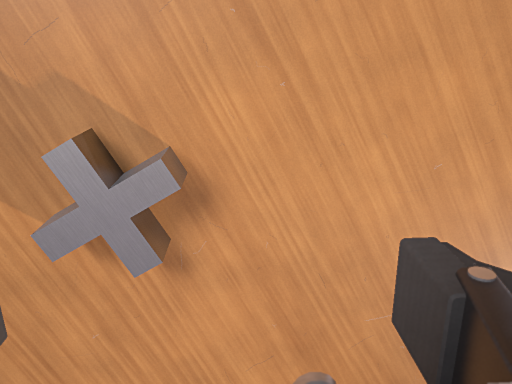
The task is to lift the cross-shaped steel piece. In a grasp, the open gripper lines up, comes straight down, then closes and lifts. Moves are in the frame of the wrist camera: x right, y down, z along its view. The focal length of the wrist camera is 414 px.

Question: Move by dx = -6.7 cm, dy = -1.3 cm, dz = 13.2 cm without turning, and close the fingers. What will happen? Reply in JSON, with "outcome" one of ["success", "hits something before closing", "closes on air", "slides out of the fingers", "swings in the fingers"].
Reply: {"outcome": "success"}

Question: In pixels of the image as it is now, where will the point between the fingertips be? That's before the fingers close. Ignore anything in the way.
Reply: [109, 208]

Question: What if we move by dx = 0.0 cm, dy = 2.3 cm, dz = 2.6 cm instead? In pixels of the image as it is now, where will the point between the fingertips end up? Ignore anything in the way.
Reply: [212, 347]

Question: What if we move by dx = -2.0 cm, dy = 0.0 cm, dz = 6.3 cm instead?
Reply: [169, 250]
